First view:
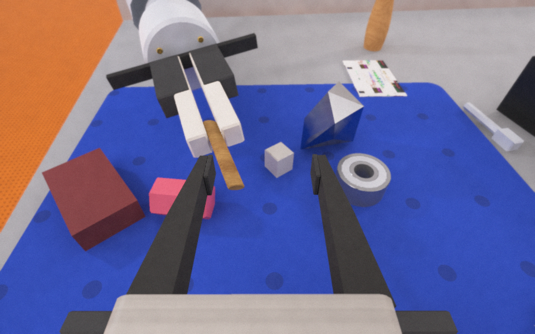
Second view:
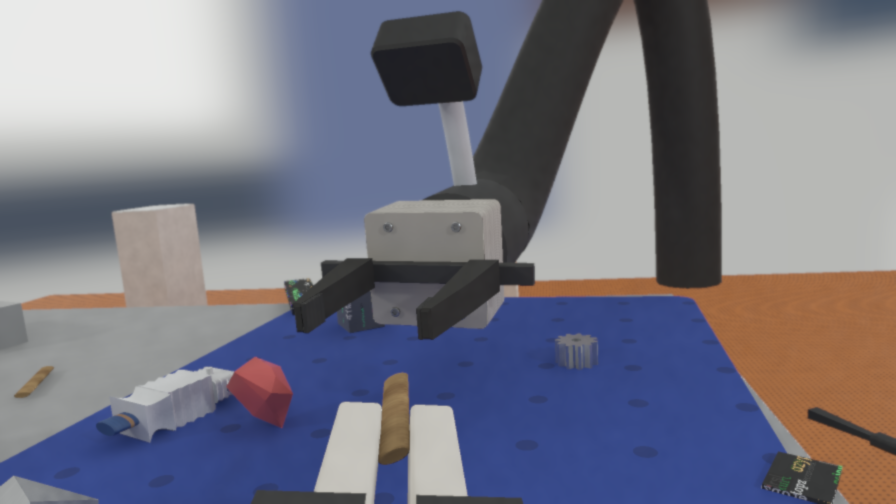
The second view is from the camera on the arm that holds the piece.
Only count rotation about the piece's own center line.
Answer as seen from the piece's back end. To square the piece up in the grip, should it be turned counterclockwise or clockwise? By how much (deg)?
27.1° clockwise
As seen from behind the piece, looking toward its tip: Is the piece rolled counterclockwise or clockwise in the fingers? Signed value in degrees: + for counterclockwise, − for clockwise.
27.1
